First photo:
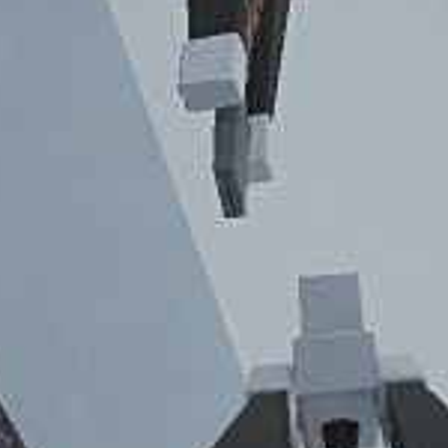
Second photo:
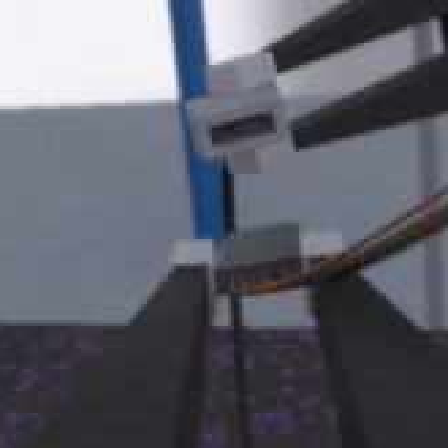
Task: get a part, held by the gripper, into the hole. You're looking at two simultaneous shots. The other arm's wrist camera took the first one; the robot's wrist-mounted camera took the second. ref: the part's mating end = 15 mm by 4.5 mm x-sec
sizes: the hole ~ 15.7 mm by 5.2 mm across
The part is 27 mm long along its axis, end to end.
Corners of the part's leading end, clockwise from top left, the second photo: (227, 232), (297, 219), (301, 240), (232, 252)
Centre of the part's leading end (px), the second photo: (264, 236)
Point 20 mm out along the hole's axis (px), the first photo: (323, 216)
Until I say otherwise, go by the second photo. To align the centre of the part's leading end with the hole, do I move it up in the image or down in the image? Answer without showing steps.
Up
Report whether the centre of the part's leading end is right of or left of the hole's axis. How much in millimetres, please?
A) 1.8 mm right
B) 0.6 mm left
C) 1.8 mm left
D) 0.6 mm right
A
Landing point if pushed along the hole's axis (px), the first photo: (231, 319)
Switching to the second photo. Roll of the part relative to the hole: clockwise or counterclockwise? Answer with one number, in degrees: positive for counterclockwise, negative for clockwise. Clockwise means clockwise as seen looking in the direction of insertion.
-2.1
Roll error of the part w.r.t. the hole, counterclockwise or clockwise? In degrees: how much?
Clockwise, 2.1°
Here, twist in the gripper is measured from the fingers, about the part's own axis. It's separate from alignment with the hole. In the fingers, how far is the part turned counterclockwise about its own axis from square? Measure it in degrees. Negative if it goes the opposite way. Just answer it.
7.6
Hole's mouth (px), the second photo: (242, 129)
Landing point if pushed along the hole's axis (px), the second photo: (250, 204)
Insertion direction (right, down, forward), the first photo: [0.09, 0.82, -0.56]
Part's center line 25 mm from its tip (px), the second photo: (259, 272)
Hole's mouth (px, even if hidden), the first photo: (330, 305)
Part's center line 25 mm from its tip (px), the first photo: (234, 112)
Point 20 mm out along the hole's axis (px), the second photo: (251, 143)
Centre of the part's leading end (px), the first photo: (229, 192)
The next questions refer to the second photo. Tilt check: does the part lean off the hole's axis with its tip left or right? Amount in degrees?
Right, 9.0°
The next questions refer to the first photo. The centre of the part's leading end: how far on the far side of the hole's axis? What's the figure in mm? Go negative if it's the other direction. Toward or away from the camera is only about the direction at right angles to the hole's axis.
3.5
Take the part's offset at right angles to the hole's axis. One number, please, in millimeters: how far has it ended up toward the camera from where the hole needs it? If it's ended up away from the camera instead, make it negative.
-3.5 mm
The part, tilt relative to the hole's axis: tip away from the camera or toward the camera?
Toward
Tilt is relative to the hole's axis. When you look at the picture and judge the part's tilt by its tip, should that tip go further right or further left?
The tip should go further right.
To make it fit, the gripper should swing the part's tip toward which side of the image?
Right
